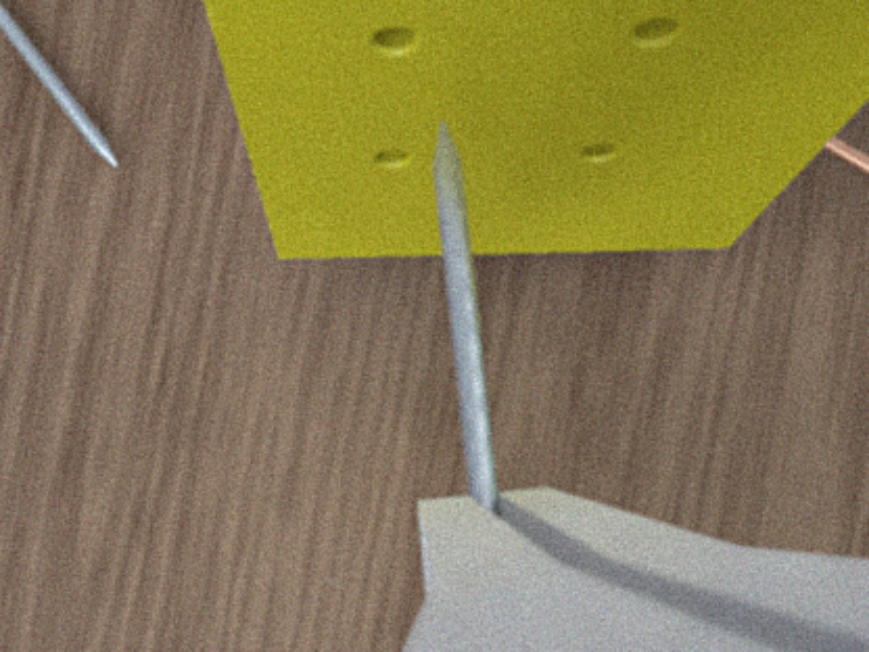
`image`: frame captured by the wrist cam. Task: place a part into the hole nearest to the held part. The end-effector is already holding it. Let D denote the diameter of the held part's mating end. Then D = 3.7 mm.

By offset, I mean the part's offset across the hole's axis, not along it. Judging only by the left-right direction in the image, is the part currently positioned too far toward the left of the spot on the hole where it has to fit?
No
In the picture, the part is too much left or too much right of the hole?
Too much right
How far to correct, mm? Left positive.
5.9 mm
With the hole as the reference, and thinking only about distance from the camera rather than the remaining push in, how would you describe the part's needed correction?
Closer to the camera
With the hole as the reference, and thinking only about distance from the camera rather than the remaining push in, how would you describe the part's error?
Further from the camera than the target
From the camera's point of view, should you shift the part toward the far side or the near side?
The near side
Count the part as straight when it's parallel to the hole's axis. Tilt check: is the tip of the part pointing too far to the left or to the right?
left
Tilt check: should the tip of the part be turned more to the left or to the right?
right
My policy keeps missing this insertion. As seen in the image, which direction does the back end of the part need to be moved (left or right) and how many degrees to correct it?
Left, 5 degrees
